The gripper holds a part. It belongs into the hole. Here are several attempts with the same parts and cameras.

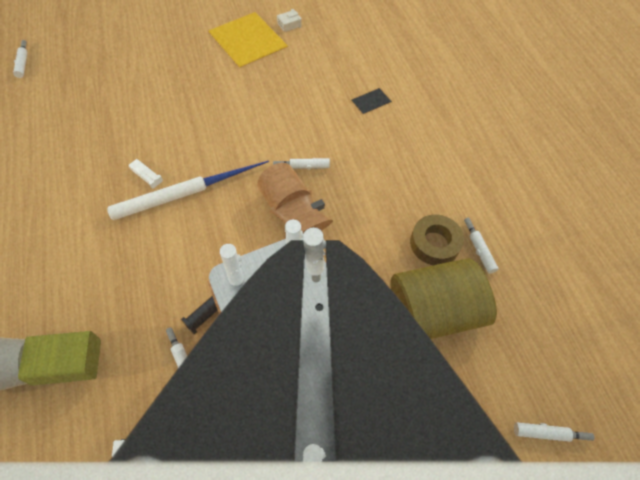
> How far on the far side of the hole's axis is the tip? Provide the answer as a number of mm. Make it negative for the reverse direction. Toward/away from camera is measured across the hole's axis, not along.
1.9

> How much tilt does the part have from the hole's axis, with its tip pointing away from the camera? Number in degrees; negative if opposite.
5

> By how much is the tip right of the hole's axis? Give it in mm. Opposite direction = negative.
-2.0

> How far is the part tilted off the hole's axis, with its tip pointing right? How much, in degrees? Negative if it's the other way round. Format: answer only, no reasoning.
2

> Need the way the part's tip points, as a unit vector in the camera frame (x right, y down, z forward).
[0.03, 0.42, 0.91]

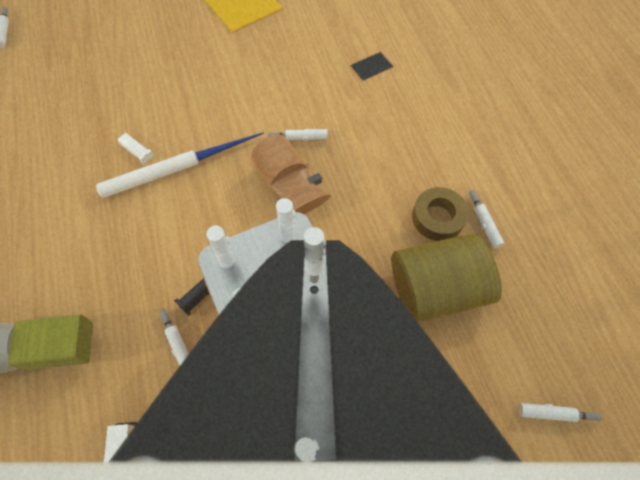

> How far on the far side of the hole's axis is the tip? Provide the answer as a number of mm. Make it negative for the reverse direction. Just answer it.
0.0

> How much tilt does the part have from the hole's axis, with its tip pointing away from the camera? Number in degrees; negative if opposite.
0

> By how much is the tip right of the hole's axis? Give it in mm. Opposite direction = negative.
0.0

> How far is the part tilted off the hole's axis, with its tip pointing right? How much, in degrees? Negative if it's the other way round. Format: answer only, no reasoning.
0

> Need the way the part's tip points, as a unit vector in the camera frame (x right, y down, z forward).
[0.00, 0.44, 0.90]

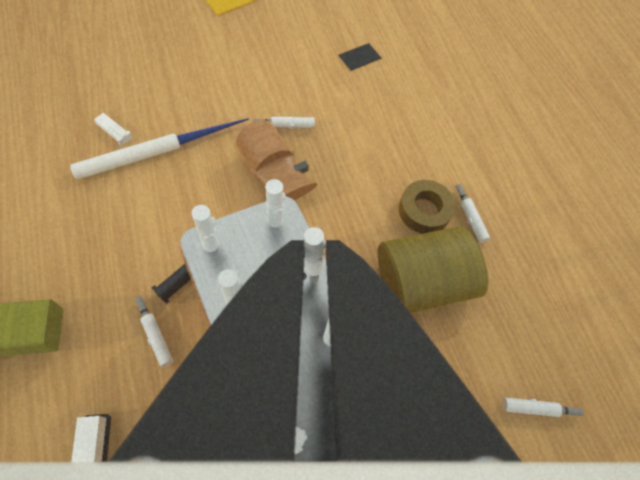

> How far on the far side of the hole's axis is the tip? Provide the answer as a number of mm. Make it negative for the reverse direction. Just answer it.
-1.7

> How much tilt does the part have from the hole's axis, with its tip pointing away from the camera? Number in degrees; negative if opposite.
1

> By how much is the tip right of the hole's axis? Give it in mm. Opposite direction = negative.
4.8

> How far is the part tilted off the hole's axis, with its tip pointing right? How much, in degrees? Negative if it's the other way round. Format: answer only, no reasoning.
3

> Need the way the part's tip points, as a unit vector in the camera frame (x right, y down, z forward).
[0.00, 0.44, 0.90]

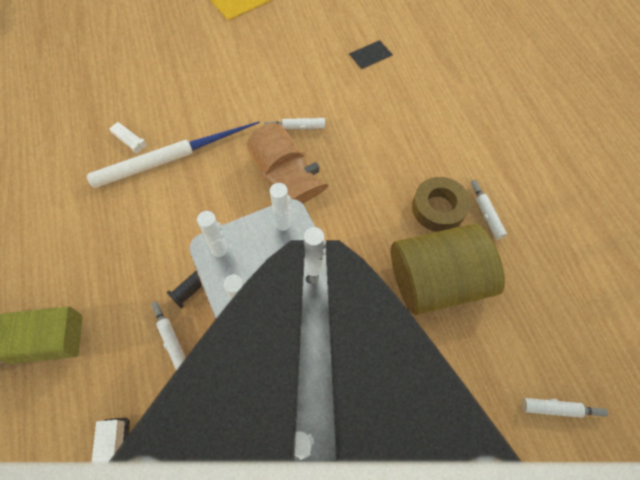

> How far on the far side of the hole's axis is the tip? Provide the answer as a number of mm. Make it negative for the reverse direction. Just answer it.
-1.1

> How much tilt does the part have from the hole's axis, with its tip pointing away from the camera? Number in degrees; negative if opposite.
0

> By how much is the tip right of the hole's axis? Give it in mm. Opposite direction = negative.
1.6

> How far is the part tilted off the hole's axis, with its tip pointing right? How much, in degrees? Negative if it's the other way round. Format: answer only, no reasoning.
0

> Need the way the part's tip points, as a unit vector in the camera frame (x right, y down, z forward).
[0.00, 0.44, 0.90]
